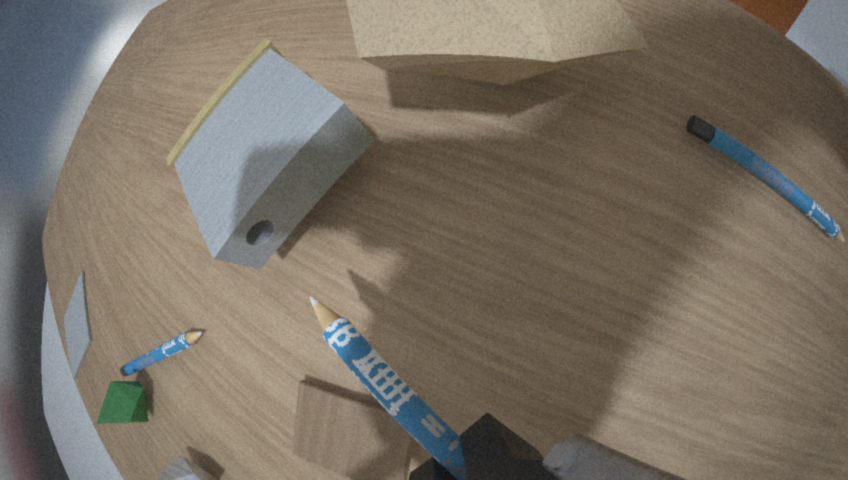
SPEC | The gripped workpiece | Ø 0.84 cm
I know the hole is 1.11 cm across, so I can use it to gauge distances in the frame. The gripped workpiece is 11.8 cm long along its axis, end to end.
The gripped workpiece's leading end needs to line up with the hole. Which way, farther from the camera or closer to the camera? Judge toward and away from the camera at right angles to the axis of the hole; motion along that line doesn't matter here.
Farther

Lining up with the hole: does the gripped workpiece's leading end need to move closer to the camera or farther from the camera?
Farther
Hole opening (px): [260, 233]
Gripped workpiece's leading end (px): [311, 297]
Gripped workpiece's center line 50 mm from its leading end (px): [435, 436]
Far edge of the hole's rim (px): [266, 241]
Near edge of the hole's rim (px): [255, 224]
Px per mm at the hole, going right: 2.8
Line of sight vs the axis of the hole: 51°
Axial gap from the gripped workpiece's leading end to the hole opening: 33.1 mm
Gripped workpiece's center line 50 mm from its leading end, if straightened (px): [433, 437]
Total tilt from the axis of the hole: 1°
